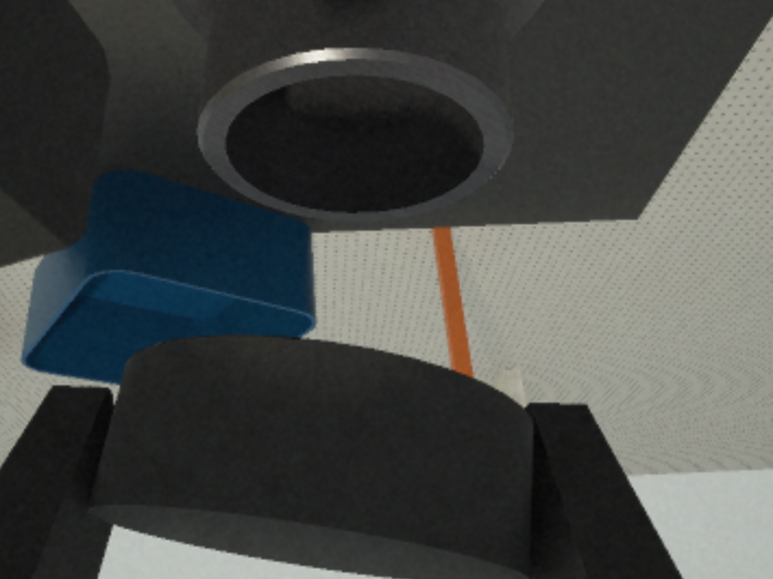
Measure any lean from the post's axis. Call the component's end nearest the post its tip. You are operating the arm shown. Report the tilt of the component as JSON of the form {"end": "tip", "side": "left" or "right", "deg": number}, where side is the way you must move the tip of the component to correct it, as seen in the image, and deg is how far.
{"end": "tip", "side": "left", "deg": 6}

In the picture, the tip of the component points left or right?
right

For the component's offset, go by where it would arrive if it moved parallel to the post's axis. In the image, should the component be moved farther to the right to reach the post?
Yes

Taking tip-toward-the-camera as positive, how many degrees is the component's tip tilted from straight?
-2 degrees

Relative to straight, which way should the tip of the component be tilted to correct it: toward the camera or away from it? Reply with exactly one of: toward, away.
toward

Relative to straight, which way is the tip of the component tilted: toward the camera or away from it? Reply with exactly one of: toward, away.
away
